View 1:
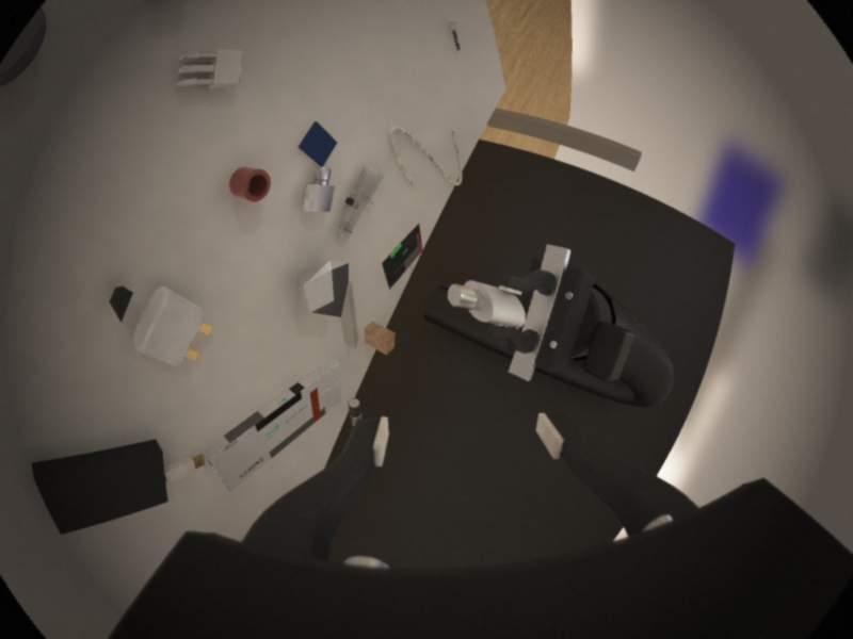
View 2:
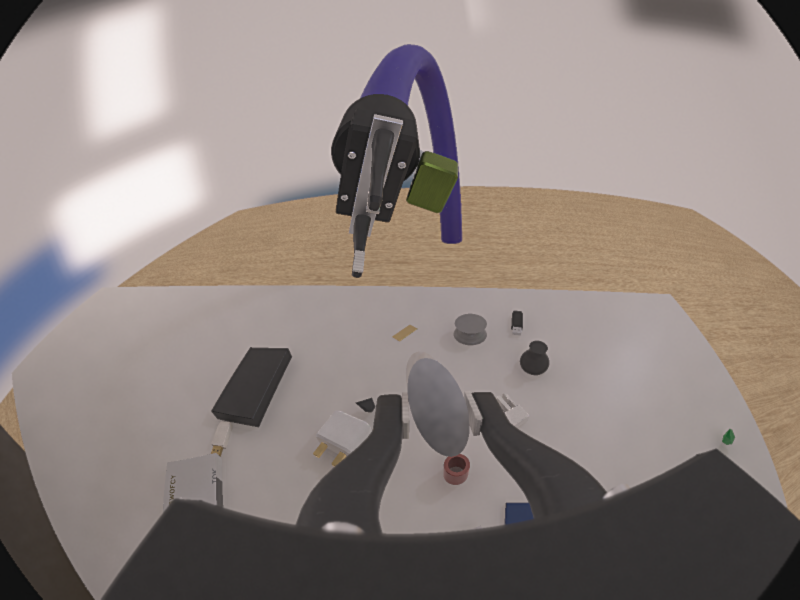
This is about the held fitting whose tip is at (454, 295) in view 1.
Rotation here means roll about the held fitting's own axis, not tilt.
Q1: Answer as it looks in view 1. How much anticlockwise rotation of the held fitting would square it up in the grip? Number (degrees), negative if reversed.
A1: 20

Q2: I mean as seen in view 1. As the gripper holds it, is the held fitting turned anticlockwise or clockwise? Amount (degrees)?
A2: clockwise, 20°
